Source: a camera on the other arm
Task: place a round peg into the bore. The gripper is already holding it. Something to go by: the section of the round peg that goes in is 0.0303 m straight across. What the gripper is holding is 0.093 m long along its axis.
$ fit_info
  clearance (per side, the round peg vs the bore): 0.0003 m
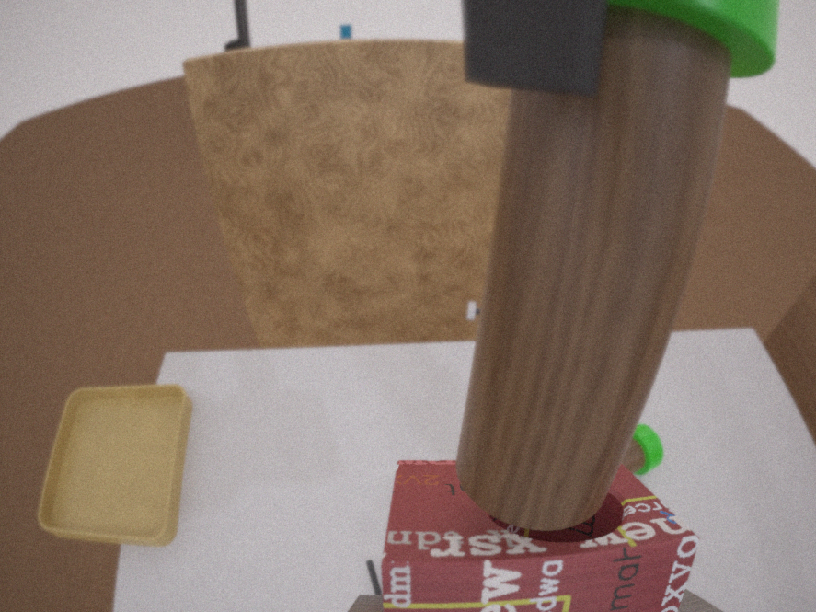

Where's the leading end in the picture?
(532, 470)

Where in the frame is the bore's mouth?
(556, 502)

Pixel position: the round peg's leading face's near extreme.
(519, 527)

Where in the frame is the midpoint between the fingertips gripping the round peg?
(616, 118)

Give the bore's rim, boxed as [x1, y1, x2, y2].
[486, 474, 625, 539]

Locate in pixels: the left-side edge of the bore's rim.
(487, 497)

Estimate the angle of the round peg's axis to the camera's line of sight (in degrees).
48

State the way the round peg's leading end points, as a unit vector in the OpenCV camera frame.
[-0.10, 0.89, 0.45]

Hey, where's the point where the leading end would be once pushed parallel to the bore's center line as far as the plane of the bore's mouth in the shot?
(528, 519)

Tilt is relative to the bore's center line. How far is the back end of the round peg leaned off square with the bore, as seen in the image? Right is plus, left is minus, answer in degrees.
10°

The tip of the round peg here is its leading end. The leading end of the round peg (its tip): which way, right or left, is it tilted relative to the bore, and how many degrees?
Left, 10°

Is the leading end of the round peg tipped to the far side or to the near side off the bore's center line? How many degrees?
19° to the far side

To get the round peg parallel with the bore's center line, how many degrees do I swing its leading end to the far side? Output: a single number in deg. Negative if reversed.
-19

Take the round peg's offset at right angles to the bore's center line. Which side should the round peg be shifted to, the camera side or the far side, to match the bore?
The far side, 8.5 mm.

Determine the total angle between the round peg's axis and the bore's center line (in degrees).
21

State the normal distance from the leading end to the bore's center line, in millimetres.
10.1
